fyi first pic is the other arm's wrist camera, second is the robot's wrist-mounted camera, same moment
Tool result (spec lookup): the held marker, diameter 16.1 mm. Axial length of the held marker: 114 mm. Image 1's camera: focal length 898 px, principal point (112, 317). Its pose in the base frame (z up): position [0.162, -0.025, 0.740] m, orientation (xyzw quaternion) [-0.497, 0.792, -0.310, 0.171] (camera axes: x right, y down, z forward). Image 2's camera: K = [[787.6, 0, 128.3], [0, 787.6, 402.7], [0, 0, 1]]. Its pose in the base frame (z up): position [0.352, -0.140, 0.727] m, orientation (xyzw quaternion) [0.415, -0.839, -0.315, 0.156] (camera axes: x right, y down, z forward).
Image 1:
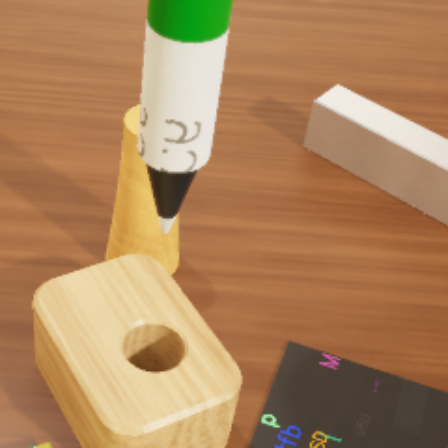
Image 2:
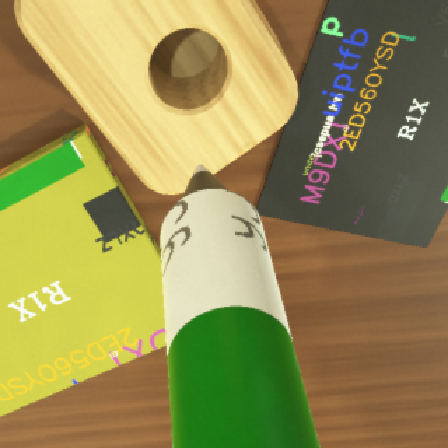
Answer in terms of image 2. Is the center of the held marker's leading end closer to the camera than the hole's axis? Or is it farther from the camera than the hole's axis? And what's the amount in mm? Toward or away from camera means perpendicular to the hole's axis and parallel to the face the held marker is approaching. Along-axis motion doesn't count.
Farther, 2 mm
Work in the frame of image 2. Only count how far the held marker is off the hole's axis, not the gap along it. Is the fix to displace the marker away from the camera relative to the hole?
No
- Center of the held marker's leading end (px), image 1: (164, 231)
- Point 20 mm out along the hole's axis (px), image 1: (159, 296)
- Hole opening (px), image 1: (153, 345)
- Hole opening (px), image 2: (188, 71)
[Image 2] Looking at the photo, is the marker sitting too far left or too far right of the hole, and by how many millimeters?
Too far left, 1 mm
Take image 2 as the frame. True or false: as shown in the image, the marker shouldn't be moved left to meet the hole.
True
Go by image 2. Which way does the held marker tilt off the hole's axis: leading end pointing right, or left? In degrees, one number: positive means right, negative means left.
0
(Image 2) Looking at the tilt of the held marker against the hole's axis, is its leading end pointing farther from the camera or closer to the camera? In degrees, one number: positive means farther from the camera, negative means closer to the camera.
0
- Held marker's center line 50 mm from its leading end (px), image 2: (226, 331)
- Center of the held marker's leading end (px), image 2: (200, 168)
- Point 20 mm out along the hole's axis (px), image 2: (193, 105)
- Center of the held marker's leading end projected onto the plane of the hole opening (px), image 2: (186, 80)
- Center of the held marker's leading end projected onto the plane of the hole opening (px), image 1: (151, 350)
